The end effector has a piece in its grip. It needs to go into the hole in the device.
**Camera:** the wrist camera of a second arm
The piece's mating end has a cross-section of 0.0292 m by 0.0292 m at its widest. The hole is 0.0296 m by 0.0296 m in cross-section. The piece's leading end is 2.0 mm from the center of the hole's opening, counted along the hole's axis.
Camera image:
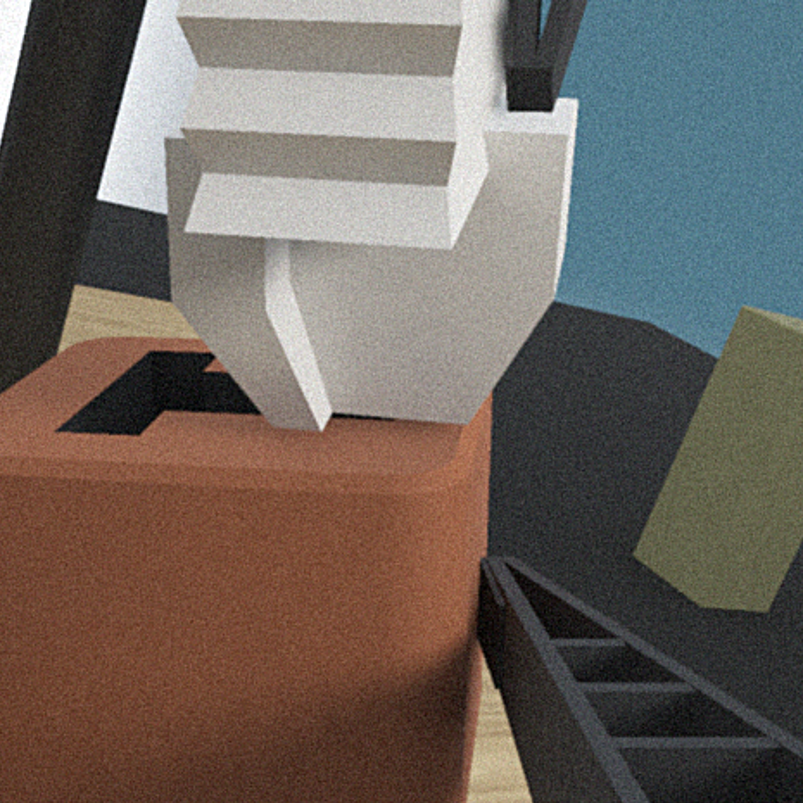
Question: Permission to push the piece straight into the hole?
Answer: No. Swing the piece's rear end 7° farther from the camera, pivoting on its leading end. Twist it 2° counterclockwise, as seen from its rear end. Shift the piece 12.3 mm left and 9.5 mm farther from the camera. Then slide it straight in.
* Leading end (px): (383, 399)
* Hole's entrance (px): (251, 392)
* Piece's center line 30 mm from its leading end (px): (393, 53)
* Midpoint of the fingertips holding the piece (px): (391, 93)
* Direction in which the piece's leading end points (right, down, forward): [0.00, 0.89, 0.46]
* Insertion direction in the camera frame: [0.02, 0.94, 0.35]
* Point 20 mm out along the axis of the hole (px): (245, 184)
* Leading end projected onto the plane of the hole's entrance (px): (383, 420)
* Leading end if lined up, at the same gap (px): (251, 373)
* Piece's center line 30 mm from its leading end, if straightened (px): (385, 49)
